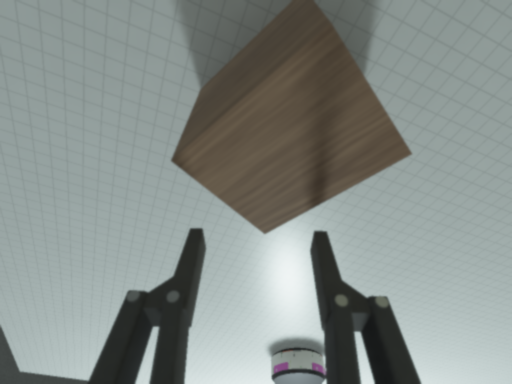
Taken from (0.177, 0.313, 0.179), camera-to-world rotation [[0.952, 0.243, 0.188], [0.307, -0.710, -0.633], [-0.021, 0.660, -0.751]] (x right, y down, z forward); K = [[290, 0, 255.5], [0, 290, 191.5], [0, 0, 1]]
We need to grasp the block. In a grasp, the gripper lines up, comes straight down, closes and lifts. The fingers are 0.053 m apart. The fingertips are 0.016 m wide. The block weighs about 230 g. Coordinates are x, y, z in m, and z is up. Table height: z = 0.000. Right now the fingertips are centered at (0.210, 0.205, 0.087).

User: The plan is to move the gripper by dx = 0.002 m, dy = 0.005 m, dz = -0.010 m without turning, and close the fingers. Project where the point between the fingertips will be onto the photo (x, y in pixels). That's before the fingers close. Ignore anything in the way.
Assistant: (265, 219)

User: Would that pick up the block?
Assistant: No
